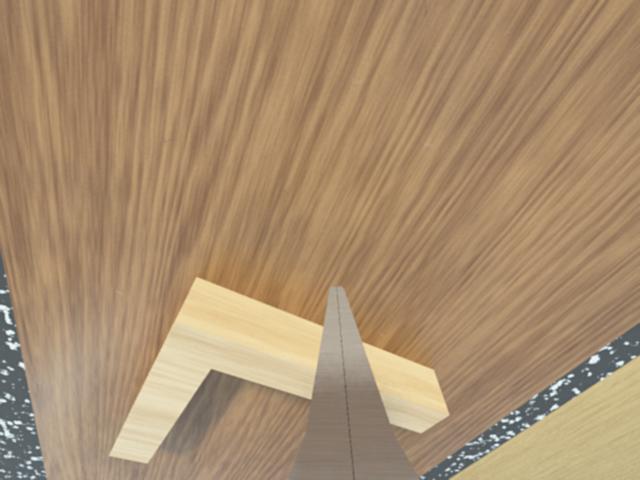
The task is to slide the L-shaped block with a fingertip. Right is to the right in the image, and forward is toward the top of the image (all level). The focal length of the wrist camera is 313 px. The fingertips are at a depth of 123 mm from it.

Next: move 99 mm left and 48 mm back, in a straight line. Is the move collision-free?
No.

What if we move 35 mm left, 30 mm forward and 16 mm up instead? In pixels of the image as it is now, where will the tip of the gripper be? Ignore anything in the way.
(223, 253)

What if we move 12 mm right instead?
(365, 290)

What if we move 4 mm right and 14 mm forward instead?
(348, 263)

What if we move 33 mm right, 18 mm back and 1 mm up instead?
(414, 323)
